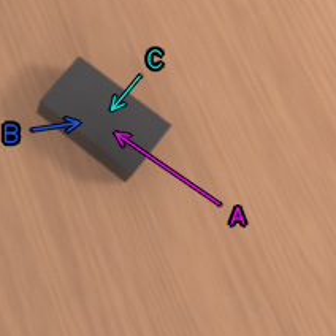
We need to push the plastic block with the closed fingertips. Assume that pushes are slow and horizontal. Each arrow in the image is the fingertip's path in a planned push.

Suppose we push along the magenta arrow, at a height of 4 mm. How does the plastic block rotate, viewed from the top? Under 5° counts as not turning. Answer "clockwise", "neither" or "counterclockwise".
neither
